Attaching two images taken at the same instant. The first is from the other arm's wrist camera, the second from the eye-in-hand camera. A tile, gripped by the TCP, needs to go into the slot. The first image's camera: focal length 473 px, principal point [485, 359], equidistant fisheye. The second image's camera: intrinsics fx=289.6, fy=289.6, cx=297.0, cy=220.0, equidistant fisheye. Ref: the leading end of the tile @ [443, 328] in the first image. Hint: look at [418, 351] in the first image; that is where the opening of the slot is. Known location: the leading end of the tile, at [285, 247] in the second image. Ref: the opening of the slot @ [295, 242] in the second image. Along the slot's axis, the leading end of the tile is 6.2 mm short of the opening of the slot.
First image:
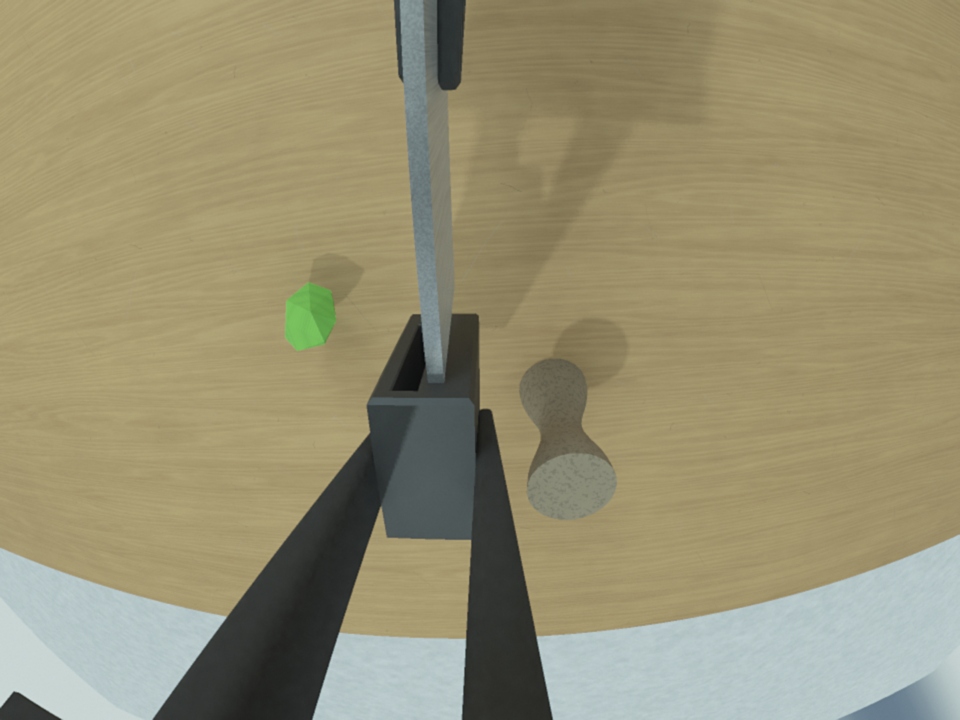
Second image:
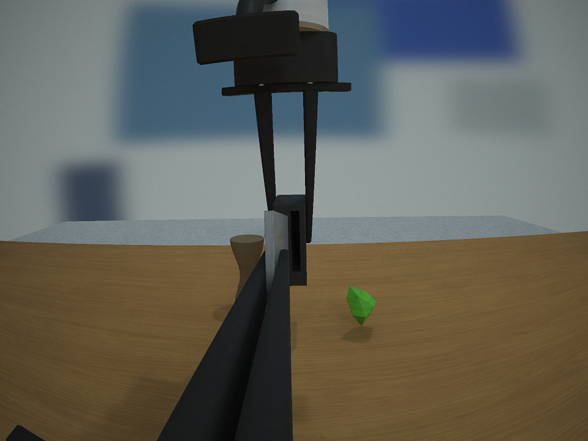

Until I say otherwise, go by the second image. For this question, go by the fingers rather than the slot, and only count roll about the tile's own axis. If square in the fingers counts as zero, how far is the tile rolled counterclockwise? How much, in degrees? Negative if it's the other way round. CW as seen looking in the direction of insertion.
0
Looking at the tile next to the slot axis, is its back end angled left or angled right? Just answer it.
Left
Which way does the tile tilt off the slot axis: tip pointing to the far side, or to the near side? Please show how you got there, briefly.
If it were straight, the tile would be seen about 21° from end-on
It's seen about 6° from end-on
Its back end leans 21 - 6 = 15° to the near side, so its tip points to the far side
Answer: Far side
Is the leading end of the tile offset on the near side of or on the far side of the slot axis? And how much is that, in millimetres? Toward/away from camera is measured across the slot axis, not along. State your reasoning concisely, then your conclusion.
The second image: tip at [285, 247], slot at [295, 242]
The first image: tip at [443, 328], slot at [418, 351]
Let g be the gap along the axis, d the offset away from the second image's camera, and s the offset to the right in the second image
s ≈ -6.6 mm
In the second image it looks 4.1 mm out along the axis: 0.34 g + 0.94 d + 0.04 s = 4.1
In the first image it looks 5.9 mm out along the axis: 0.93 g + 0.34 d + 0.11 s = 5.9
Solving: g = 6.3 mm, d = 2.4 mm
Answer: Far side, 2.4 mm
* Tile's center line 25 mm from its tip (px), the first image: [437, 243]
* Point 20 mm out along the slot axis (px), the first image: [414, 279]
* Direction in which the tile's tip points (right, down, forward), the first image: [0.00, 0.79, 0.62]
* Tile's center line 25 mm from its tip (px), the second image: [283, 250]
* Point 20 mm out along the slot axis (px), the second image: [294, 252]
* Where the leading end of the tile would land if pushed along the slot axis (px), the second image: [286, 244]
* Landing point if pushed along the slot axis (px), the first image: [444, 349]
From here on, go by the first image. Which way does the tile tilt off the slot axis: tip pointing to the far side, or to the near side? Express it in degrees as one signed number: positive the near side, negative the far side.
-16
